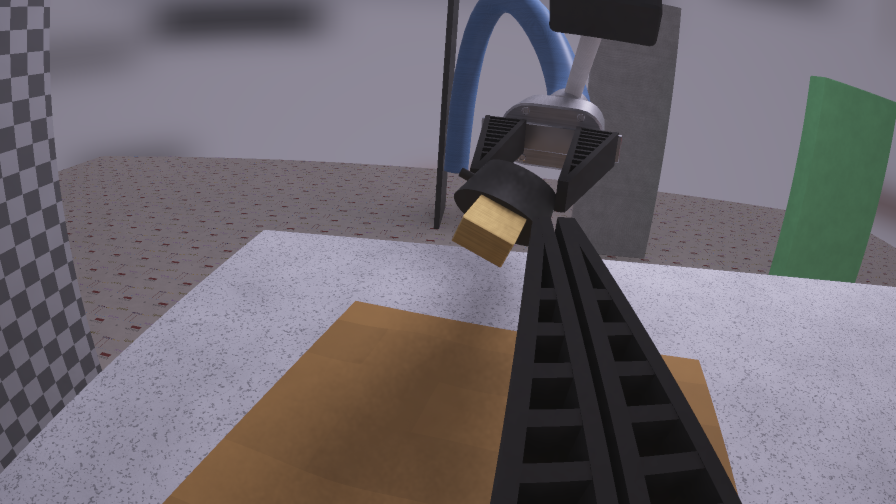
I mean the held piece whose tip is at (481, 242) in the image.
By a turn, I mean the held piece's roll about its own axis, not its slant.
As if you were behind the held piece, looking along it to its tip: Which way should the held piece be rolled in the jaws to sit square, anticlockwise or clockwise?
Clockwise

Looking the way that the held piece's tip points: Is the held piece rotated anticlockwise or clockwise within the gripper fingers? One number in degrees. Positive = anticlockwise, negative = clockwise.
21.4

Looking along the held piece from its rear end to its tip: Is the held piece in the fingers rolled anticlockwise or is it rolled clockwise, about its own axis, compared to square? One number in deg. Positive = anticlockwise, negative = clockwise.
21.4

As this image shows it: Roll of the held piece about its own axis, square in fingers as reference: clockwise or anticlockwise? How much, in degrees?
Clockwise, 21.4°
